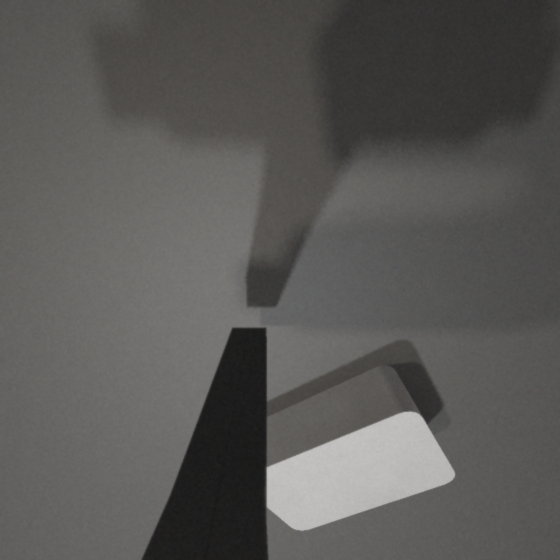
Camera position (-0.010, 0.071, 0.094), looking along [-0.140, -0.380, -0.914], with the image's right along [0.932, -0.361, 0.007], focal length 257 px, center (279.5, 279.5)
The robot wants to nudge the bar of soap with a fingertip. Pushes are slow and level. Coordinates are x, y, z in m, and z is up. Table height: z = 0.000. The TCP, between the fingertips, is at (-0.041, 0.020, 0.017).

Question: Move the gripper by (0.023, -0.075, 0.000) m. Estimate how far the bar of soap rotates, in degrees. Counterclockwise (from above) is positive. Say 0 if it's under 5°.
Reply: -26
